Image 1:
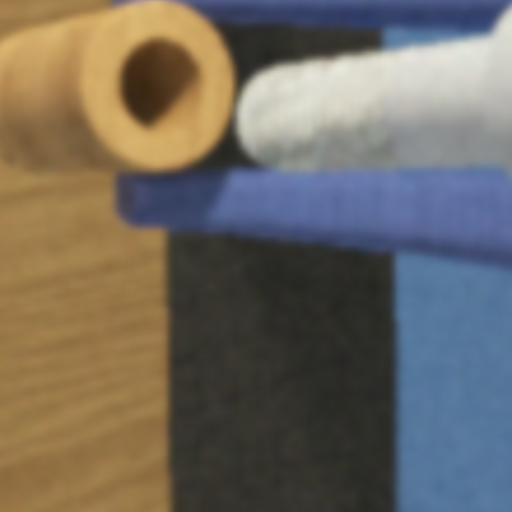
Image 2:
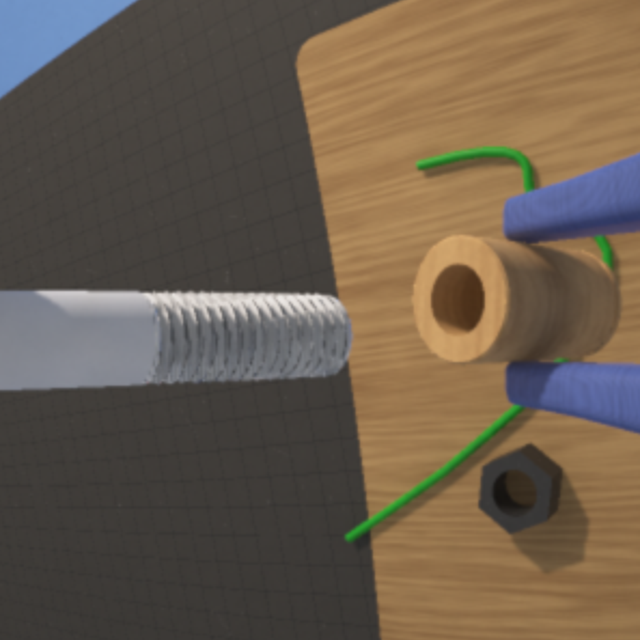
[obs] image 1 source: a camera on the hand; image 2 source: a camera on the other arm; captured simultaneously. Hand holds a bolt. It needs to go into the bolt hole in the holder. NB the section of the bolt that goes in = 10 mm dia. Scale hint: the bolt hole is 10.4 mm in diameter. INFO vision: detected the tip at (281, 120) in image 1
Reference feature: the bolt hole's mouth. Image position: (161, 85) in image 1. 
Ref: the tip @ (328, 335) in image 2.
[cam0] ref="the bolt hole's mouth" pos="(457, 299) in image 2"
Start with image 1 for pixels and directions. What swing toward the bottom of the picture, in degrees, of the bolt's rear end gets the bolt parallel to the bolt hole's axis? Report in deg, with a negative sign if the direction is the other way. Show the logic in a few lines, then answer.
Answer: Tip at (281, 120)
30 mm back along its center line: (465, 104)
If it were straight, that would be at (473, 103)
The difference has a component of 0.1 px toward the top of the picture
At about 12.82 px/mm, that's 0.1 / 12.82 = 0.0 mm
Its rear end leans asin(0.0 / 30) = 0° that way
So: 0
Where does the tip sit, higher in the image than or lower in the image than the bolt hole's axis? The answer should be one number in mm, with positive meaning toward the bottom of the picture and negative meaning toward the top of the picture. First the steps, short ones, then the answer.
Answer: Tip at (281, 120), bolt hole at (161, 85)
Gap along the axis ≈ 24.8 mm
Pushed straight in, it lands at (164, 129)
Its miss has a component of 44.9 px toward the bottom of the picture
Scale that way ≈ 9.28 px/mm
Offset = 44.9 / 9.28 = 4.8 mm
So: 4.8
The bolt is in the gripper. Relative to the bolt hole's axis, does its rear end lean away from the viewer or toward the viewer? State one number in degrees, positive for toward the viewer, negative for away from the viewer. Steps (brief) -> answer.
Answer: If it were straight, the bolt would be seen about 31° from end-on
It's seen about 30° from end-on
Its rear end leans 31 - 30 = 1° toward the viewer, so its tip points away from the viewer
So: 1
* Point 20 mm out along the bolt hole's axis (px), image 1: (252, 72)
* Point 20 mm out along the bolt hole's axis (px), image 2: (354, 296)
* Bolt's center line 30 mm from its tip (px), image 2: (95, 339)
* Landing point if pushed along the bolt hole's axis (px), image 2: (459, 333)
